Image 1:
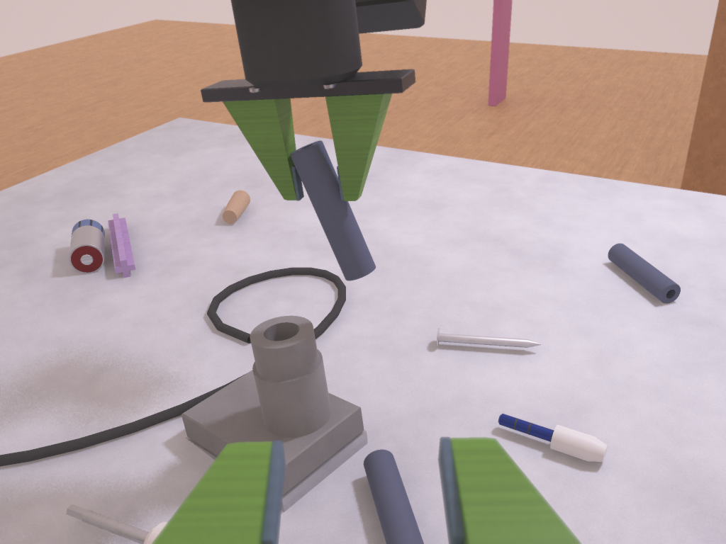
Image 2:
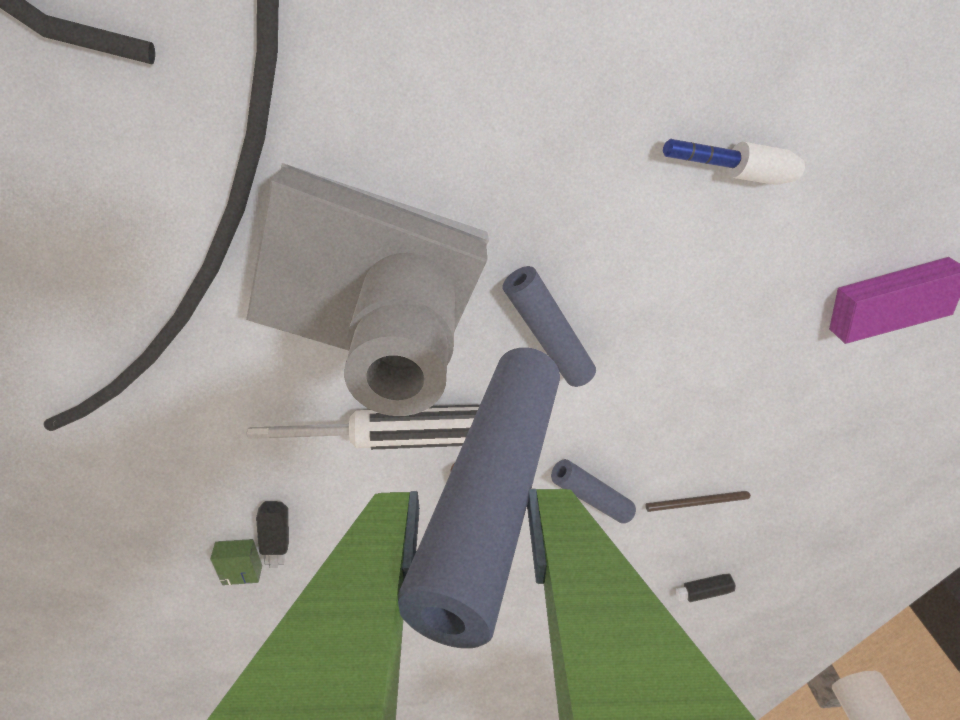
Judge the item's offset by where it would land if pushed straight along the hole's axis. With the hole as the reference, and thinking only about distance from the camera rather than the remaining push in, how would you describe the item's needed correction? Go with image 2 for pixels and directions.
Further from the camera

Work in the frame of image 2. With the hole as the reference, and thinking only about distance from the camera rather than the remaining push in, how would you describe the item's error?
Closer to the camera than the target

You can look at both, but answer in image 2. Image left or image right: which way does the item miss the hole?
Image right

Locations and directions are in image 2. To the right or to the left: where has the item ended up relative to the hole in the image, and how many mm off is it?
To the right, 36.3 mm

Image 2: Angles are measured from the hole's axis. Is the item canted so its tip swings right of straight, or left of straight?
Right

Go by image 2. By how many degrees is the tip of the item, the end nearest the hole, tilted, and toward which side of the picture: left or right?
17° to the right
